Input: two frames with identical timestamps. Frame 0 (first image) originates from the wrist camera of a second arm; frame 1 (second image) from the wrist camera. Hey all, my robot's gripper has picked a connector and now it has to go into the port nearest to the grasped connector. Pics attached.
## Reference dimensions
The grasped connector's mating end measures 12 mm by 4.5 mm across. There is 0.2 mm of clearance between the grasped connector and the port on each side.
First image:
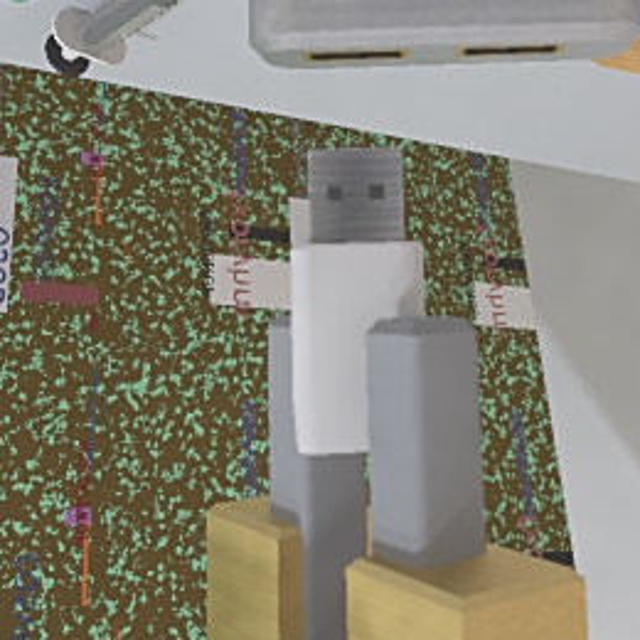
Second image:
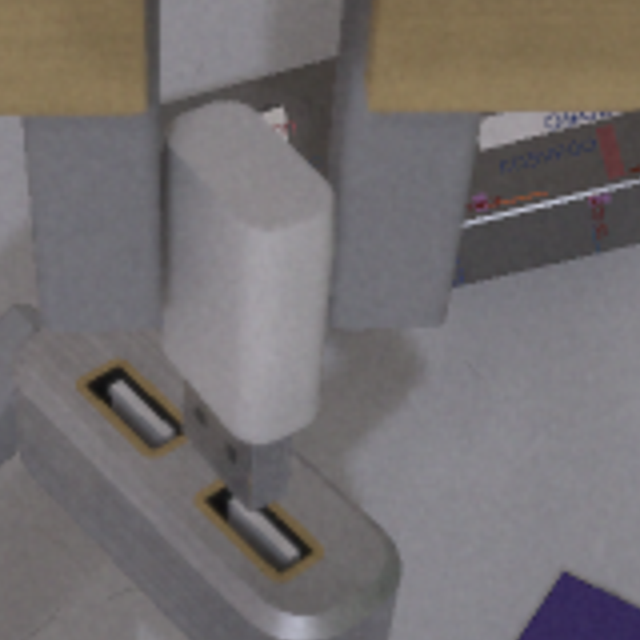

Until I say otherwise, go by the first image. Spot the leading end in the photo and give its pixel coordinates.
(354, 149)

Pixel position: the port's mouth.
(356, 55)

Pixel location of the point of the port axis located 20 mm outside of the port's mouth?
(359, 204)

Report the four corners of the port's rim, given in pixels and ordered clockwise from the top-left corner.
(308, 53), (401, 50), (402, 57), (312, 60)

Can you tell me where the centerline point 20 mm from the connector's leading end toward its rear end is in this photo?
(358, 307)

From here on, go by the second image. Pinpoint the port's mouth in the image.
(258, 525)

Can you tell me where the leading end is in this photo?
(234, 463)

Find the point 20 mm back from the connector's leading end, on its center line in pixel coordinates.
(240, 315)

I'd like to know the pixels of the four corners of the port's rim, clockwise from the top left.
(202, 500), (237, 478), (315, 551), (279, 575)

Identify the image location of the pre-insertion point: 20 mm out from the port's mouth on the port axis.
(268, 395)

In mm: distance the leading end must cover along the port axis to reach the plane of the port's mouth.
13.1 mm

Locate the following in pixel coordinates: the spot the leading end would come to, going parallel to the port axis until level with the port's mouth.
(229, 546)

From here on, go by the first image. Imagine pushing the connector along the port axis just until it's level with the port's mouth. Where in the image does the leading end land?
(352, 49)

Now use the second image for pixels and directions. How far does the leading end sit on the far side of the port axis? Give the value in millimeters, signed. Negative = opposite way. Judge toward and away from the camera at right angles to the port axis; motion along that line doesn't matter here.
-2.9

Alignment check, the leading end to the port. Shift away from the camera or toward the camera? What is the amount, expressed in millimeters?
2.9 mm away

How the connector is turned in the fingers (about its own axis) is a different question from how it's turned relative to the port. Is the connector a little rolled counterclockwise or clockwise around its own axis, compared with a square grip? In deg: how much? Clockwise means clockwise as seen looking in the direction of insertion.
31° counterclockwise

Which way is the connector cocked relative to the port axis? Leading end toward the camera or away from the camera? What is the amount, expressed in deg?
0°

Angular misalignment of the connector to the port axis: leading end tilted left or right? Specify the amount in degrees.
1° right

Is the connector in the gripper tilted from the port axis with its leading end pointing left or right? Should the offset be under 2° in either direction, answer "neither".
neither

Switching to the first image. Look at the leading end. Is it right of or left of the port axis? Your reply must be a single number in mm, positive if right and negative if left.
-0.5
